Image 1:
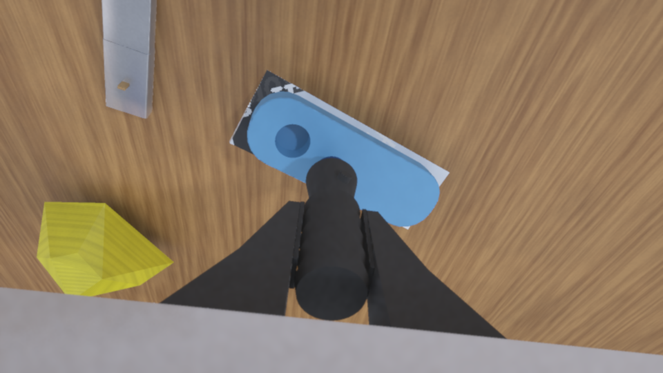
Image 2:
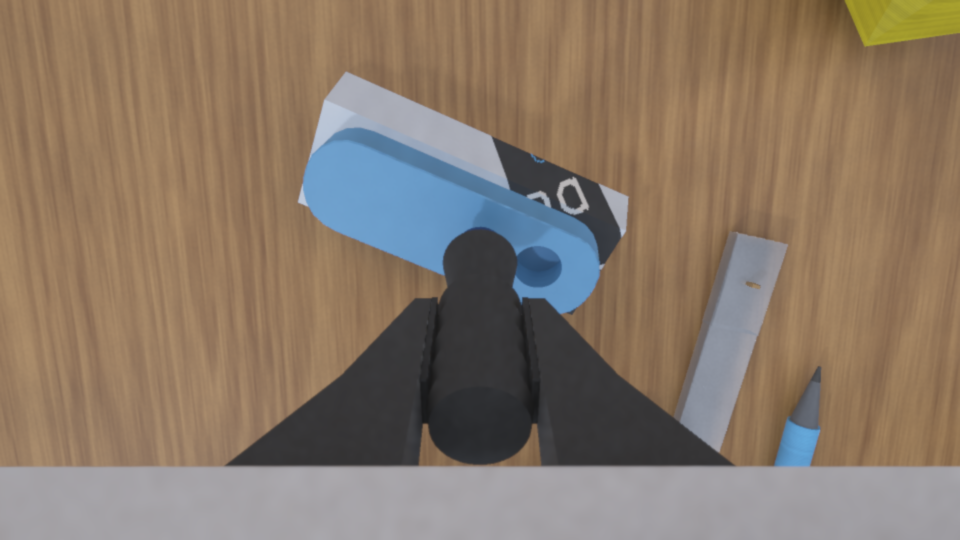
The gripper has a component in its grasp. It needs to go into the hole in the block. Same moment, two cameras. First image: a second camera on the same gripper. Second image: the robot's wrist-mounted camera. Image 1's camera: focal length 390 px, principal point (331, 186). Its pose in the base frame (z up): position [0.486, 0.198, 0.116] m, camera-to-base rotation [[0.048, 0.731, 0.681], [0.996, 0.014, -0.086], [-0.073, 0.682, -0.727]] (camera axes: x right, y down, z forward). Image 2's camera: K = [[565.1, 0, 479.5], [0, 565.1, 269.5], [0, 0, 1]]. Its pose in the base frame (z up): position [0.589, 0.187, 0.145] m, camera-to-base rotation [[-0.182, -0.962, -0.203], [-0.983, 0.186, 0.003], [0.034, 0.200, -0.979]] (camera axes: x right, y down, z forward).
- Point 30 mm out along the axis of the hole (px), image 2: (533, 348)
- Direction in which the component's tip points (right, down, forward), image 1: [0.00, -0.46, 0.89]
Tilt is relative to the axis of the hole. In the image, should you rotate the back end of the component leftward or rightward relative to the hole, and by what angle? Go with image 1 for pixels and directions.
Rightward, 7°
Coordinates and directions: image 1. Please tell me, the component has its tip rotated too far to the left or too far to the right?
Too far to the right.
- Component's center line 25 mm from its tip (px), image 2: (479, 306)
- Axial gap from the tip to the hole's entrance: 5.0 mm
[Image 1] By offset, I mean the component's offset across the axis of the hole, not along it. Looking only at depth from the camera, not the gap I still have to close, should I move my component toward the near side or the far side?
Toward the near side.
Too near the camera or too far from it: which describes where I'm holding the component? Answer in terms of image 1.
Too far from it.
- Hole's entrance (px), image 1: (292, 141)
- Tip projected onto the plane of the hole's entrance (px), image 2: (482, 237)
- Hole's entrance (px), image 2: (537, 267)
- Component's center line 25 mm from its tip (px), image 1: (331, 211)
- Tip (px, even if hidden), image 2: (479, 248)
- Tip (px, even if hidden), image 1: (331, 171)
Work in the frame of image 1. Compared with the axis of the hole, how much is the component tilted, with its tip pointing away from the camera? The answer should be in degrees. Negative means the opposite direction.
-1
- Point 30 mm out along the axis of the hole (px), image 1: (296, 179)
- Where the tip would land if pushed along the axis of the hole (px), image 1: (329, 165)
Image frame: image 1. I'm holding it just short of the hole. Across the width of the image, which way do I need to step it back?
To the left.
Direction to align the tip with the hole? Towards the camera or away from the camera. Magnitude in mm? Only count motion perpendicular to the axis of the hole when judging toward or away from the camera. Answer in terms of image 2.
5.9 mm away
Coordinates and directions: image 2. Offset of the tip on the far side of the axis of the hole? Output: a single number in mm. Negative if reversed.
-5.9
